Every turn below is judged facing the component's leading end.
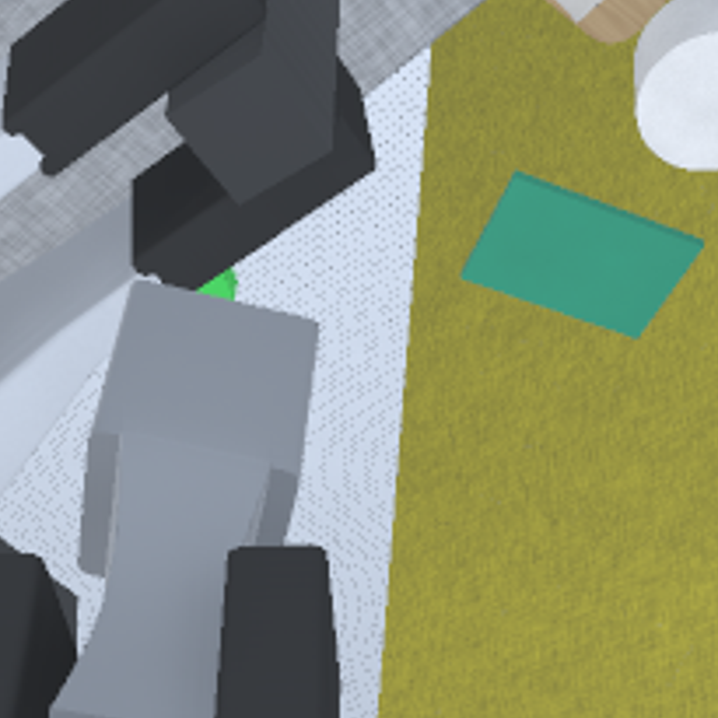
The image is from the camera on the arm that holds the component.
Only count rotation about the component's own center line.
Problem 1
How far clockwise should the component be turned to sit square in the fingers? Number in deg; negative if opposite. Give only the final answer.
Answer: 15

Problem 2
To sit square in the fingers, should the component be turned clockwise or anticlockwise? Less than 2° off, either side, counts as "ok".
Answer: clockwise
